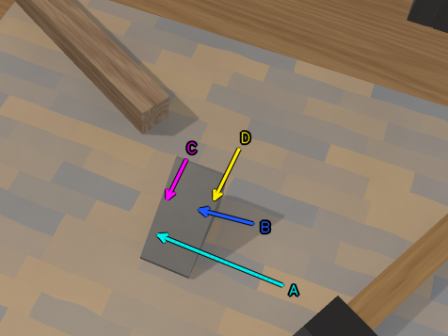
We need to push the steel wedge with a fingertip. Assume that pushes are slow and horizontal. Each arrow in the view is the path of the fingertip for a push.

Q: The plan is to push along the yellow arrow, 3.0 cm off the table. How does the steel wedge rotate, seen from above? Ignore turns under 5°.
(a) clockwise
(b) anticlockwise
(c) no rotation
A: a
